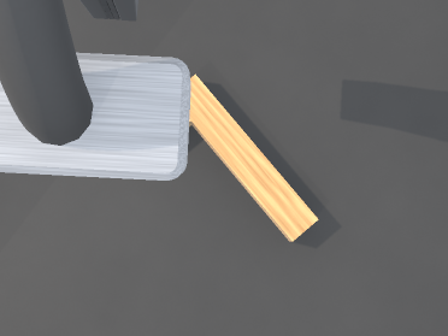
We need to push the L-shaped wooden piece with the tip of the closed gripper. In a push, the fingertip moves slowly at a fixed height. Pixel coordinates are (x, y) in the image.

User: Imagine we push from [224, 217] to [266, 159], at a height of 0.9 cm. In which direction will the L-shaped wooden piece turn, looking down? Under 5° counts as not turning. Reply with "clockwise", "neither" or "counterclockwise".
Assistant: counterclockwise
